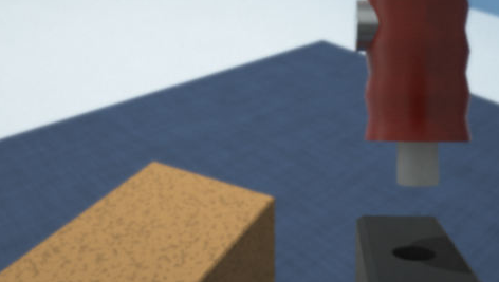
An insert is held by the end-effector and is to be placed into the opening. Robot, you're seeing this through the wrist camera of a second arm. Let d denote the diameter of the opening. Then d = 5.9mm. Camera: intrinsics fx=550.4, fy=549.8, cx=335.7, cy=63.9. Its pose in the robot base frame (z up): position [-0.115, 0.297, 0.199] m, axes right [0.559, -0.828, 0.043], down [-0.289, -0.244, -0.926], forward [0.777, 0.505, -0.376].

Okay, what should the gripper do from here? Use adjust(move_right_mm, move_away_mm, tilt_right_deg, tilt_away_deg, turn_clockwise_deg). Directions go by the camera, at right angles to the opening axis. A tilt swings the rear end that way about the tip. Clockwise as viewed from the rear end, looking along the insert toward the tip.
adjust(-0.4, 1.3, 1, -6, 0)
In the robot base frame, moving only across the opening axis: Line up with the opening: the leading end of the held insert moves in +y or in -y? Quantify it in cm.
+y, 0.09 cm
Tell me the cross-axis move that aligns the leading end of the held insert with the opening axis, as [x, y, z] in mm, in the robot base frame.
[0.9, 0.9, -0.5]
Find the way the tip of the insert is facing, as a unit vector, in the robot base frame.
[-0.38, -0.29, -0.88]
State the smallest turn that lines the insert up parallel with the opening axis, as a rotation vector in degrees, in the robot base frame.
[4, -5, 0]
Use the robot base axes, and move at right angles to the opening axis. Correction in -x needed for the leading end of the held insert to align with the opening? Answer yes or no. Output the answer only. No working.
no
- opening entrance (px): [413, 252]
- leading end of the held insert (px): [417, 184]
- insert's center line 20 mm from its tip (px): [416, 39]
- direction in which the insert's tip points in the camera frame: [-0.01, 0.99, -0.11]
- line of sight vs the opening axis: 71°
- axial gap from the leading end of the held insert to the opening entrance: 0.99 cm
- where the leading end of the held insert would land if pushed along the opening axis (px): [416, 256]
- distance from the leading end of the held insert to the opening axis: 0.14 cm
